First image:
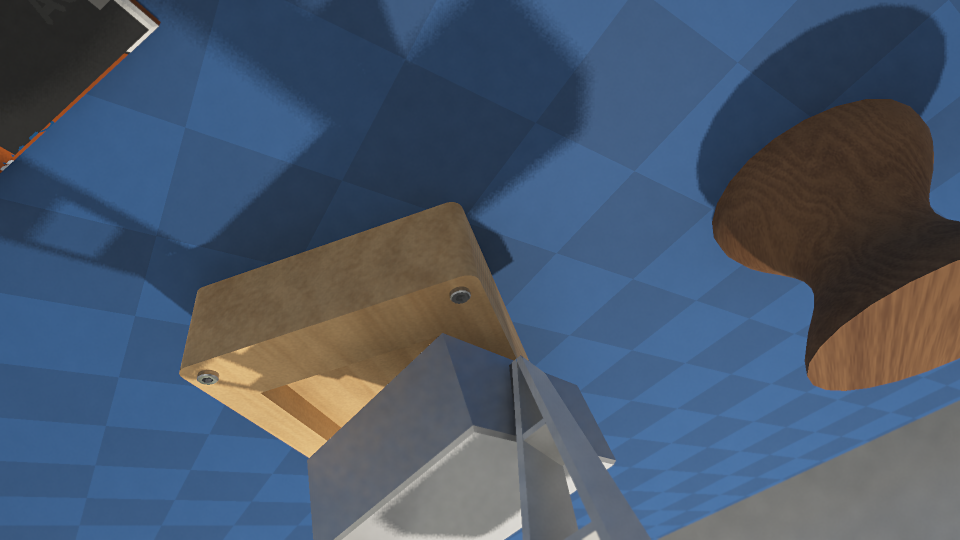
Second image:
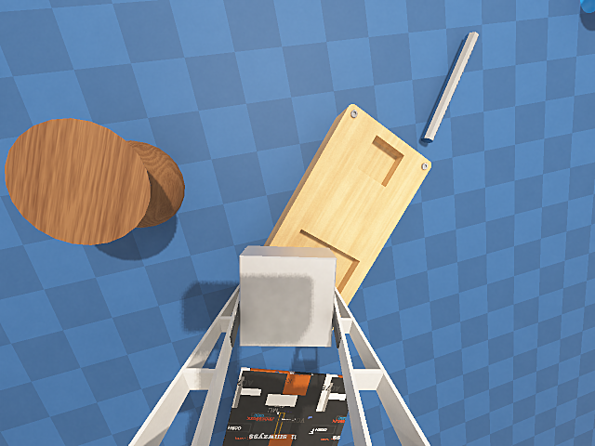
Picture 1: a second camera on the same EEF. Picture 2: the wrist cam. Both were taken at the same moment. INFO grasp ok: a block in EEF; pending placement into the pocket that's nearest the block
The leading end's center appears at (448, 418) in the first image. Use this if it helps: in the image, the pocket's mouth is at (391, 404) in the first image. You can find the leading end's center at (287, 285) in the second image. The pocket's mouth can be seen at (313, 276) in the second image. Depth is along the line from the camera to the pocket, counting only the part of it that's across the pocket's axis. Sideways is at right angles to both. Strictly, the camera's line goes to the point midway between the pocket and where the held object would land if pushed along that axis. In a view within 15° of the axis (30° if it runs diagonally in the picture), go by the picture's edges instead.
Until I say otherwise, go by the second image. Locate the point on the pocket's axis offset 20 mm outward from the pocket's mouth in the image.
(321, 289)
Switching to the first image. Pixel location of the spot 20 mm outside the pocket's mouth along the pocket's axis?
(396, 472)
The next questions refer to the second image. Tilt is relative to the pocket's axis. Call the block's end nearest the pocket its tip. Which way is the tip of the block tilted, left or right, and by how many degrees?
Right, 6 degrees
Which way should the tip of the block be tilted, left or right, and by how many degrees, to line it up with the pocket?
Left, 6 degrees
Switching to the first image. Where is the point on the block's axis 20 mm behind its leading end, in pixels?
(470, 491)
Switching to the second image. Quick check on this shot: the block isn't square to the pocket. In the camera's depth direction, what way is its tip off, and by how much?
Away from the camera, 5°
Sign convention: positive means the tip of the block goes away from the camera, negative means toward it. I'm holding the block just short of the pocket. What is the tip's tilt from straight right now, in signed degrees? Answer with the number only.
5
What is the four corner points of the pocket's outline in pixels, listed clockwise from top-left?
(301, 229), (360, 261), (325, 319), (264, 292)
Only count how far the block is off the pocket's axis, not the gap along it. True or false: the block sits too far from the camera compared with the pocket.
False
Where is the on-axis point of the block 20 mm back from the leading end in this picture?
(287, 300)
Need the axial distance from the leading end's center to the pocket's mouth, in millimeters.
14 mm
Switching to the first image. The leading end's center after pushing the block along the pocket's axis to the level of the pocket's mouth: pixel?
(441, 371)
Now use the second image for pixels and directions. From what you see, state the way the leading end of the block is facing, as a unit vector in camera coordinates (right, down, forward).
[-0.03, -0.13, 0.99]
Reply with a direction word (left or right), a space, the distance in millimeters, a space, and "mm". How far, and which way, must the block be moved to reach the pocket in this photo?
right 19 mm
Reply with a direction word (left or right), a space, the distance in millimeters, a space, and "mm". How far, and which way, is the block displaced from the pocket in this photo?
left 19 mm
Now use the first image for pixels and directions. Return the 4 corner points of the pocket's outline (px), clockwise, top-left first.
(260, 393), (446, 333), (497, 413), (350, 457)
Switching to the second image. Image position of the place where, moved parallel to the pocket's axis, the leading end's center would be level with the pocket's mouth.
(285, 276)
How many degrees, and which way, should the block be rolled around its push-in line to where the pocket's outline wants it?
28° clockwise.
